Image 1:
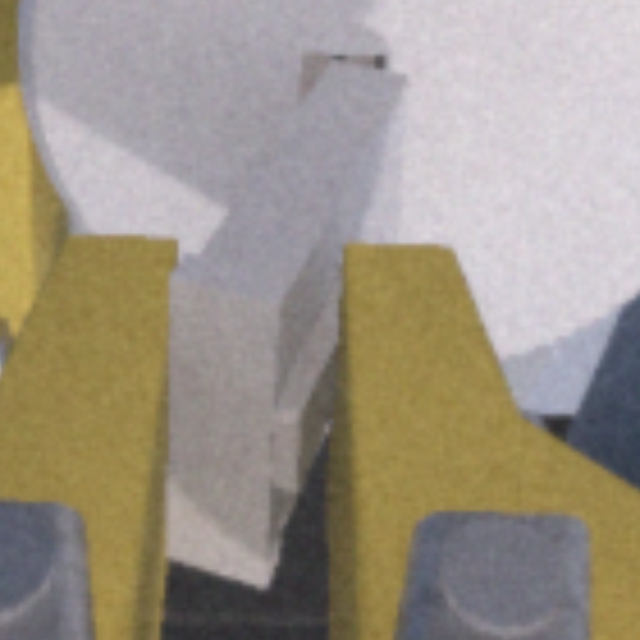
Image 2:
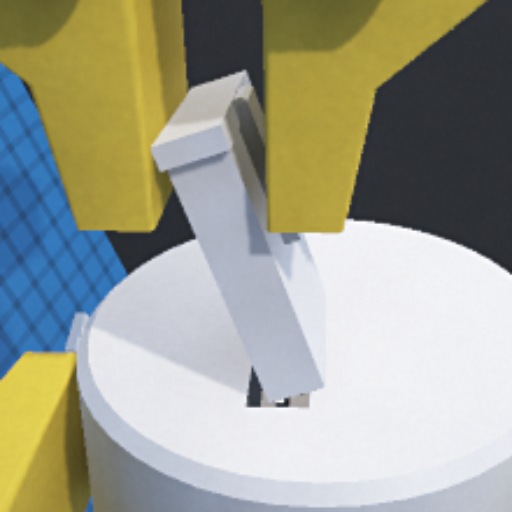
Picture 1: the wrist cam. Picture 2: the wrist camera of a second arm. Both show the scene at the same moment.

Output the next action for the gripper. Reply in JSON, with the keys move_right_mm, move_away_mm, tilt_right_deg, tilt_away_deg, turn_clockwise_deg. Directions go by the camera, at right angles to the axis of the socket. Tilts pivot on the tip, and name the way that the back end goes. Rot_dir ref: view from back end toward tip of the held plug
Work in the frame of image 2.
{"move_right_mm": -1.7, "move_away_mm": 0.1, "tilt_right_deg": 19, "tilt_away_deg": -1, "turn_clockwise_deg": 0}
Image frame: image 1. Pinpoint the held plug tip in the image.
(365, 173)
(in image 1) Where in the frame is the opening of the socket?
(337, 164)
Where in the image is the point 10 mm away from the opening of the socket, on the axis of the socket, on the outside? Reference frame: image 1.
(341, 261)
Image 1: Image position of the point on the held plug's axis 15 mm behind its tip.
(285, 316)
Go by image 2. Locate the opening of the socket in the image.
(282, 351)
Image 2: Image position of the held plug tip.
(301, 344)
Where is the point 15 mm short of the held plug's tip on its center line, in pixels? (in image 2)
(244, 204)
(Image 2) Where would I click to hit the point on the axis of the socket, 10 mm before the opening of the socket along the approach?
(281, 257)
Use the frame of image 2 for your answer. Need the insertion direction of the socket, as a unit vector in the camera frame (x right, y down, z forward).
[-0.02, 0.94, 0.34]
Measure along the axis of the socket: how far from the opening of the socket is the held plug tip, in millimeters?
0.9 mm
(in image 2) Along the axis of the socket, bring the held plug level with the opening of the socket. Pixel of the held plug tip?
(301, 352)
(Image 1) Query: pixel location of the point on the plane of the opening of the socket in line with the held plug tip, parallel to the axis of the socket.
(364, 165)
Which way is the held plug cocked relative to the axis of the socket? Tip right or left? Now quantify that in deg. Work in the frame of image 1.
19 deg right
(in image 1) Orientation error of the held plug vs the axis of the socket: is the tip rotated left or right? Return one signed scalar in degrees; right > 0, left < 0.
19
